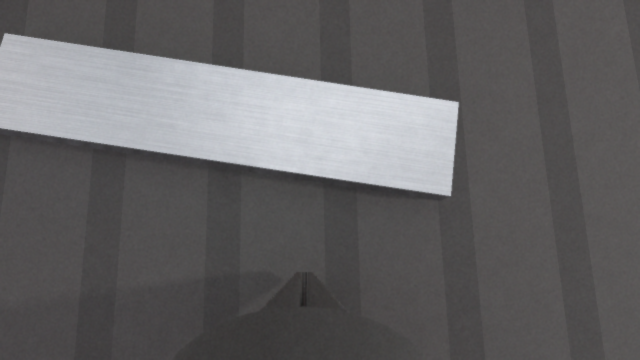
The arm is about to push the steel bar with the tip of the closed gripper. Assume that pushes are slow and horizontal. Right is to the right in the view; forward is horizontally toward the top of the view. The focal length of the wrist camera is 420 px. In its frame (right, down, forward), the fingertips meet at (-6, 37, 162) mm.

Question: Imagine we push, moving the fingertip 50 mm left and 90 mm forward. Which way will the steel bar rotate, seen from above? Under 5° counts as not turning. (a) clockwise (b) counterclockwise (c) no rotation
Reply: c
